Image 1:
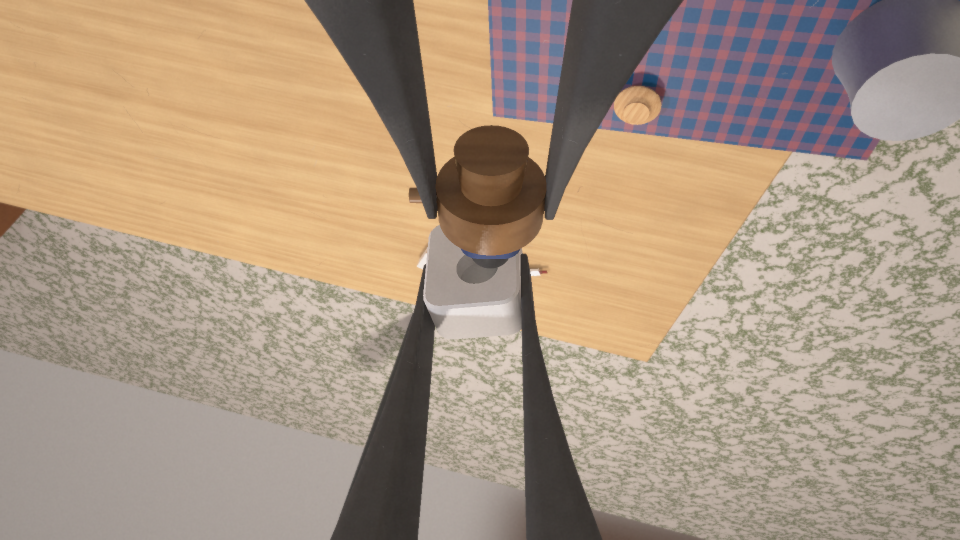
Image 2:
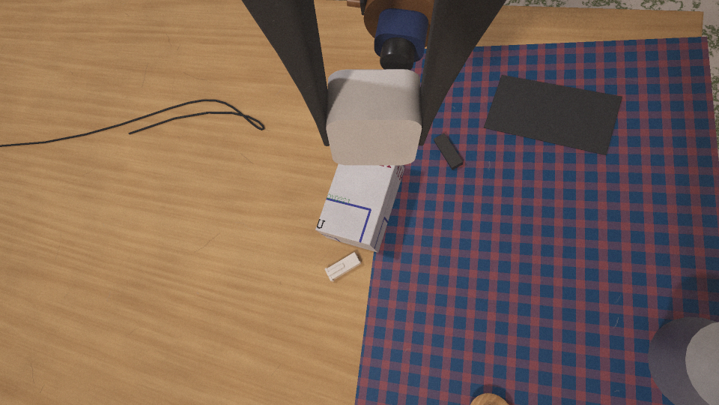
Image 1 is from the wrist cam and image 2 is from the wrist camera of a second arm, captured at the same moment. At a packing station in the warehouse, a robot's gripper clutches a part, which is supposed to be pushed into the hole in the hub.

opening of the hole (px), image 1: (477, 266)
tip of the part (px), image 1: (490, 253)
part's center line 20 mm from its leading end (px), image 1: (490, 202)
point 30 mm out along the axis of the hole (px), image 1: (455, 193)
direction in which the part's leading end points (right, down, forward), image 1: [0.01, 0.61, 0.79]
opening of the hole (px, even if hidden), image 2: (379, 92)
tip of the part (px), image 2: (396, 64)
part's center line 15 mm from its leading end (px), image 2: (403, 25)
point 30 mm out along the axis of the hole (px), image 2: (379, 15)
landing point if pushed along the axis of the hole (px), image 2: (396, 87)
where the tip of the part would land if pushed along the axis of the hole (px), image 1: (495, 272)

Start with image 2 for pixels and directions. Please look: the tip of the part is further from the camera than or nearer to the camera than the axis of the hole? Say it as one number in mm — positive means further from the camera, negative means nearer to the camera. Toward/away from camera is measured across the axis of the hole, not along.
-3

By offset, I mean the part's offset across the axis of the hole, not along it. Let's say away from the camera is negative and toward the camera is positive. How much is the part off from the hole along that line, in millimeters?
+3 mm

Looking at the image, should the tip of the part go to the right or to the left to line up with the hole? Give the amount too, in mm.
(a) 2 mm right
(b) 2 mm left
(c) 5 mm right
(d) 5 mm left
d

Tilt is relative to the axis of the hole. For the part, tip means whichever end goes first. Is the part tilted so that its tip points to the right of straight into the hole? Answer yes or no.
no

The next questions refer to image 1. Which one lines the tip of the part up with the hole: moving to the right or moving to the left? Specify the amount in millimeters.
5 mm left

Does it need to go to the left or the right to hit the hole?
left
